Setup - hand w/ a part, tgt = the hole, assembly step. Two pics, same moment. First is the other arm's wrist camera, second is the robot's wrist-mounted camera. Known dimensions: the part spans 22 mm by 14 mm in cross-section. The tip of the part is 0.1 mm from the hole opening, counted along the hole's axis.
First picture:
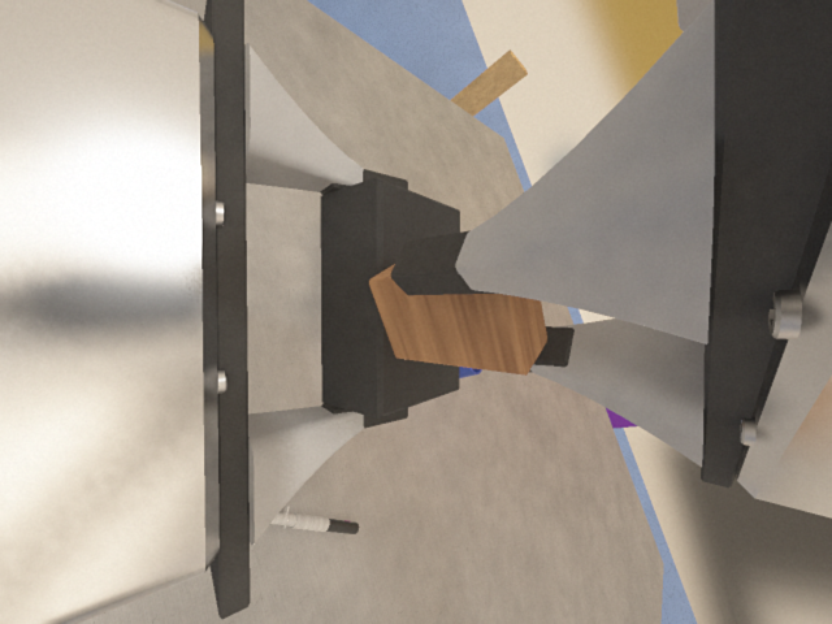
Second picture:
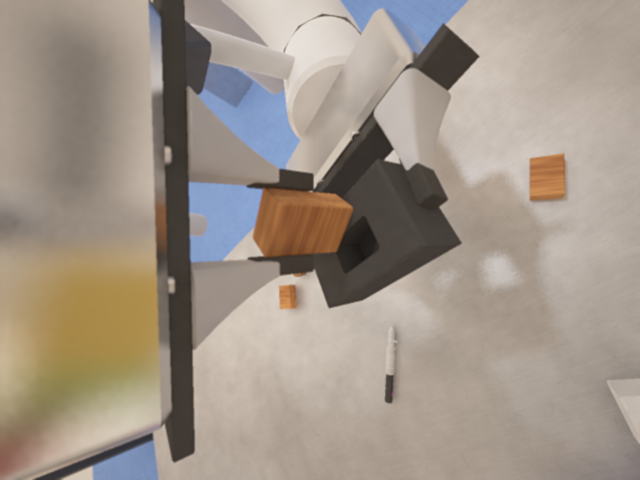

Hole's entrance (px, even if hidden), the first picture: [433, 292]
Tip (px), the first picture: [400, 308]
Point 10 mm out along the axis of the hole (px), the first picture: [462, 291]
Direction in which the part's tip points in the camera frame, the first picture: [-0.77, -0.01, 0.64]
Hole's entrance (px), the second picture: [354, 246]
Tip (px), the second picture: [335, 223]
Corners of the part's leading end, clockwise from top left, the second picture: [334, 193], [353, 208], [335, 252], [319, 236]
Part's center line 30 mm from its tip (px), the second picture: [273, 222]
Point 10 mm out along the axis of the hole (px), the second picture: [335, 247]
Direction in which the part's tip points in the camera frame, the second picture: [0.81, -0.03, 0.59]
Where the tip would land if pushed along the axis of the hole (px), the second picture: [335, 223]
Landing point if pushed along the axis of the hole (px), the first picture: [399, 308]

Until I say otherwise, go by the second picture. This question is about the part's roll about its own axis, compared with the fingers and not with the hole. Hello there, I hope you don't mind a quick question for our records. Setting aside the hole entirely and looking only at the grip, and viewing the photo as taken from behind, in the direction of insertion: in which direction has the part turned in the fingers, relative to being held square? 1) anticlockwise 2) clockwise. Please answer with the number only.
2

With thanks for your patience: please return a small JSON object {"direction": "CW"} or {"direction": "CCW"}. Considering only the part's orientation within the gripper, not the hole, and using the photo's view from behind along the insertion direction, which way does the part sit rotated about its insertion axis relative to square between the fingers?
{"direction": "CW"}

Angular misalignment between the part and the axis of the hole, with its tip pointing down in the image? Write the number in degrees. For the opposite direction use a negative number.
0.0

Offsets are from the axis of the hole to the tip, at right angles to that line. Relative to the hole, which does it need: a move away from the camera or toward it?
toward

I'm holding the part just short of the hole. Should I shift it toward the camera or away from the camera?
I should shift it toward the camera.

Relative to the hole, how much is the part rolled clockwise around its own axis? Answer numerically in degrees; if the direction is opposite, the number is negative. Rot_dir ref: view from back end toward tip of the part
-26.6

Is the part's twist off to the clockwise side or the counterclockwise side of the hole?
counterclockwise
